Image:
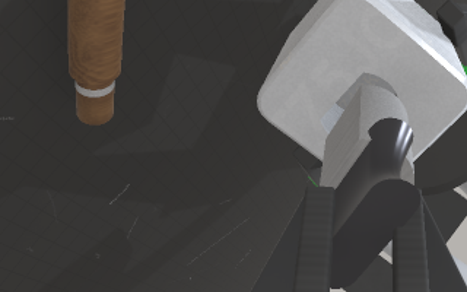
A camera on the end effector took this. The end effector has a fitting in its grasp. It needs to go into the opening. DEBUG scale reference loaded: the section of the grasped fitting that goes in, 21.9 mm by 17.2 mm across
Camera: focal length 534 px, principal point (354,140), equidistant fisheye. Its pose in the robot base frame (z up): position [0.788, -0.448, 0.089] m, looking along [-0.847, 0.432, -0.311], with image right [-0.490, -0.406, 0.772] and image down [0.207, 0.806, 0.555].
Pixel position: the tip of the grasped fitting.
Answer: (364,121)
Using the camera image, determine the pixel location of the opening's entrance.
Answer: (359,110)
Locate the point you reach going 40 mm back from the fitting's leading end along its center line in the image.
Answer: (362,228)
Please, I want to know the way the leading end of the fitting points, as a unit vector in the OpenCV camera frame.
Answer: [0.03, -0.54, 0.84]
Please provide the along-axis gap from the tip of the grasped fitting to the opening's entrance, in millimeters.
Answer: 10.2 mm
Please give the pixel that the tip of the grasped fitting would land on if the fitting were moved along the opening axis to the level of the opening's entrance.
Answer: (365,105)
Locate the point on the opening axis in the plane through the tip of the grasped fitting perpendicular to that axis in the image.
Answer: (358,127)
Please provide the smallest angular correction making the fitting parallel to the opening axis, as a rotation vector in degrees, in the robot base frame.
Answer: [2, 3, -4]
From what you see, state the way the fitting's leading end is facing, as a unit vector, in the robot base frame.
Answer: [-0.84, -0.08, -0.54]
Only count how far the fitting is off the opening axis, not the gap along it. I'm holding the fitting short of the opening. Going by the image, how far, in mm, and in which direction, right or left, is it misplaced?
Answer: 1.5 mm, right
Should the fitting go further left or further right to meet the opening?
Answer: left
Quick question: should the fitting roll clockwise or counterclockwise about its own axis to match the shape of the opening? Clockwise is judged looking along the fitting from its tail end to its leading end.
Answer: Clockwise
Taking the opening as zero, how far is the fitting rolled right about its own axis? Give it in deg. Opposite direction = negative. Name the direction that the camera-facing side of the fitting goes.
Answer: -10
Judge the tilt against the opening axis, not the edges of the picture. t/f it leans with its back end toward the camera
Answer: false
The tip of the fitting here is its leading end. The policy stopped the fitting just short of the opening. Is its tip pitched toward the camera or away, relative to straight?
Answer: Its tip is pitched toward the camera.
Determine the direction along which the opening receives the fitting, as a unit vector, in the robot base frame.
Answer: [-0.87, 0.00, -0.50]
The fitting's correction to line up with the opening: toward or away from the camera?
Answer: Away
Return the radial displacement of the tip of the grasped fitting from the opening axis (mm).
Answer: 2.3 mm
